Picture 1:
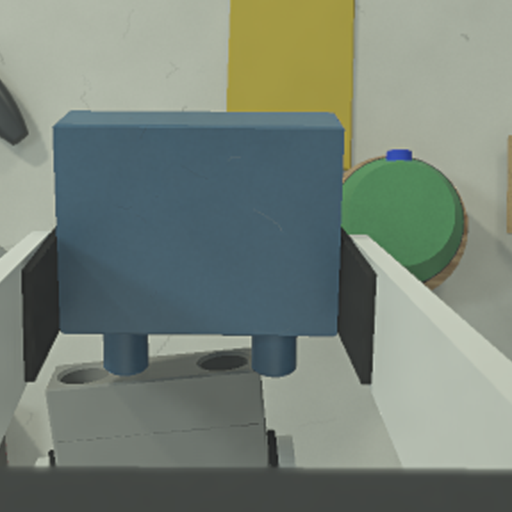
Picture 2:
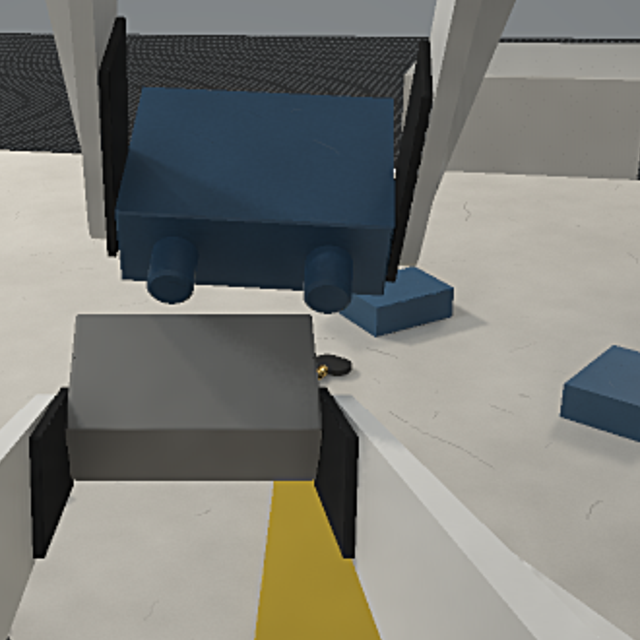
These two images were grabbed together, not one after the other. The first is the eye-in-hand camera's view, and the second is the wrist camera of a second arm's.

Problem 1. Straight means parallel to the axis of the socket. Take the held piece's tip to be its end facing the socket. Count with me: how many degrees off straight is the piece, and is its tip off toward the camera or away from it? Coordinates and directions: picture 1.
2.7 degrees, away from the camera.
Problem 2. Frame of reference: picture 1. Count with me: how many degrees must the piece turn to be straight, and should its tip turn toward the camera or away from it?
2.7 degrees, toward the camera.
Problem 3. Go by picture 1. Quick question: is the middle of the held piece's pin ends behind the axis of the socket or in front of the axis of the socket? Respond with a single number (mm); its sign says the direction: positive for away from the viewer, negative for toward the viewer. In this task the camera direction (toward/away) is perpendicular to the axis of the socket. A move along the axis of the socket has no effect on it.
-9
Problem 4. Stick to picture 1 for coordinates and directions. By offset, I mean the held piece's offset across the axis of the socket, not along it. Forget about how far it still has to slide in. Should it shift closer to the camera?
No
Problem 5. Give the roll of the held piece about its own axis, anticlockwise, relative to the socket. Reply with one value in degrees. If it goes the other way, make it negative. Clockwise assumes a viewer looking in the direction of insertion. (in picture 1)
-1.0
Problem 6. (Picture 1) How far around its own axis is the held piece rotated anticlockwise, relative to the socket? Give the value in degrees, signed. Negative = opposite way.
-1.0
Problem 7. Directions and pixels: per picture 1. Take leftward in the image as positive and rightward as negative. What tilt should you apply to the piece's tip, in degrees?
-5.8°
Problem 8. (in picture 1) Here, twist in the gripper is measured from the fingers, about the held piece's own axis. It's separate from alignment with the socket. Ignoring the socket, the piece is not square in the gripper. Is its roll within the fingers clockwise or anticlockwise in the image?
Clockwise
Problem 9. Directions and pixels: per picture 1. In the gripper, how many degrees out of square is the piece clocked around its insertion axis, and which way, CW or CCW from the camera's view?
1.8° CW
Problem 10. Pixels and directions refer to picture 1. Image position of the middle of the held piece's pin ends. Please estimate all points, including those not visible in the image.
[200, 369]
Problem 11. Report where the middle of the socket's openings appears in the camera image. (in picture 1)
[154, 367]
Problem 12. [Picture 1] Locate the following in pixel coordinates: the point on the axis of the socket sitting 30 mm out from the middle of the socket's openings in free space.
[134, 202]
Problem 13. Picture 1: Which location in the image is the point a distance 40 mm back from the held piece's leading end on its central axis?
[199, 134]
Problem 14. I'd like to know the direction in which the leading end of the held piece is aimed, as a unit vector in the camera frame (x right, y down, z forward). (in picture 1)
[-0.01, 0.96, 0.27]
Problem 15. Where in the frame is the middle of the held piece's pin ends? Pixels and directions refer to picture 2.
[248, 294]
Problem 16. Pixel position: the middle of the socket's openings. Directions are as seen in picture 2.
[193, 340]
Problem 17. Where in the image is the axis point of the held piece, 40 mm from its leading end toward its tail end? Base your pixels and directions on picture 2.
[264, 136]
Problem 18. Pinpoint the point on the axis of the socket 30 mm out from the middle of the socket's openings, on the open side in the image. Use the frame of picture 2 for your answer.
[193, 220]
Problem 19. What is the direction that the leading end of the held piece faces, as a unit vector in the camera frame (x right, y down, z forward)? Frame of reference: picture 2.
[-0.10, 0.78, -0.61]
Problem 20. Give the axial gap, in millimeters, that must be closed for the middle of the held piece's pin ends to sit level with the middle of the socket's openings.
2 mm
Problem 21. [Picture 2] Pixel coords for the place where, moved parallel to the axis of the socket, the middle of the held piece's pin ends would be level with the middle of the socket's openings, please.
[248, 302]
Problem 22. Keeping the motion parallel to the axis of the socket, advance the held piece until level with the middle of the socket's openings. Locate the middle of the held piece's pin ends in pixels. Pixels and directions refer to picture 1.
[201, 379]
